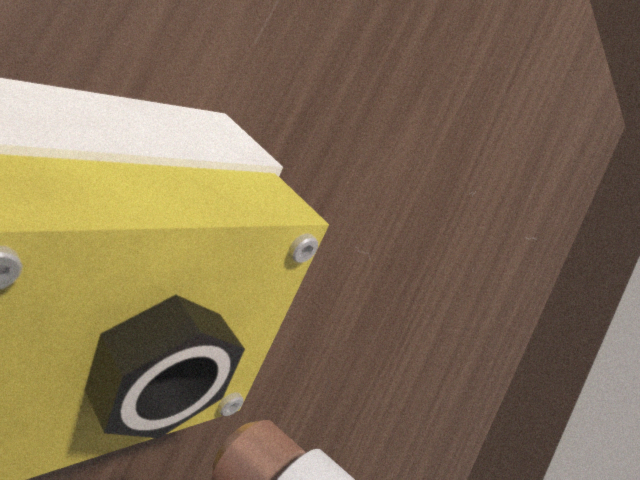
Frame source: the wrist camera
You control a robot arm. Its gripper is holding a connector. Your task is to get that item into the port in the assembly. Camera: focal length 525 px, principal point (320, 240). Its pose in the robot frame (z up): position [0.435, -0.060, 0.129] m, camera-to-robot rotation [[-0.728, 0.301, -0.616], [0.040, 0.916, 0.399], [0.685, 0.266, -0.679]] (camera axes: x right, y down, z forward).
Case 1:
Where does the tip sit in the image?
(235, 446)
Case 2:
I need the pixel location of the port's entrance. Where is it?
(178, 388)
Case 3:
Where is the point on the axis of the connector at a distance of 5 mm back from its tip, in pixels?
(252, 463)
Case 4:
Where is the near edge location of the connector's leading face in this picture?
(229, 436)
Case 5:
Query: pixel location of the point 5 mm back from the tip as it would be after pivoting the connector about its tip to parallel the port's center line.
(248, 467)
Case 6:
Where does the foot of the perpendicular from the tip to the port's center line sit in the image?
(205, 433)
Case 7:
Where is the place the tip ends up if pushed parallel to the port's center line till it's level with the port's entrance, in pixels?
(210, 405)
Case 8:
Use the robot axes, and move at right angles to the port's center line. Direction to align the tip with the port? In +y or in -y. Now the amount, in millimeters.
-y, 10.4 mm
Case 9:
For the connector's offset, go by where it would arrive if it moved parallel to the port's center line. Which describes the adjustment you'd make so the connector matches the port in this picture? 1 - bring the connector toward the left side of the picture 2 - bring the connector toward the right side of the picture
1
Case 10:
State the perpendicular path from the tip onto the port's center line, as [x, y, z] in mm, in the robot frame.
[7.3, -10.4, 2.9]
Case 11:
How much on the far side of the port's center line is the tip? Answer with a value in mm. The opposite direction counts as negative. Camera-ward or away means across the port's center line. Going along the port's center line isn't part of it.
12.5
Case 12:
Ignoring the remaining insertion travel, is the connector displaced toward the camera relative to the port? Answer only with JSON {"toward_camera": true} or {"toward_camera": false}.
{"toward_camera": false}
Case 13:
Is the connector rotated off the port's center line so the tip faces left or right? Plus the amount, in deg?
left, 12.3 degrees
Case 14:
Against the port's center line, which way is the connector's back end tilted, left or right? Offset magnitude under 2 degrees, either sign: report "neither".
right
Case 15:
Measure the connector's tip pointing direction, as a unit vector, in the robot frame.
[0.10, -0.26, -0.96]
